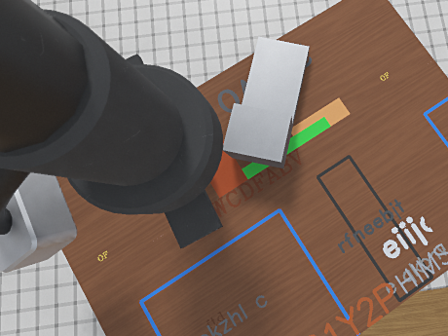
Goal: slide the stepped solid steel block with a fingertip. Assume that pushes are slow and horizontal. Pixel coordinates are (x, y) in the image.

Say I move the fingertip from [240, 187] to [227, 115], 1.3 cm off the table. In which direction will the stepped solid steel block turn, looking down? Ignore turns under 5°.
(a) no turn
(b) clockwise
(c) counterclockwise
b
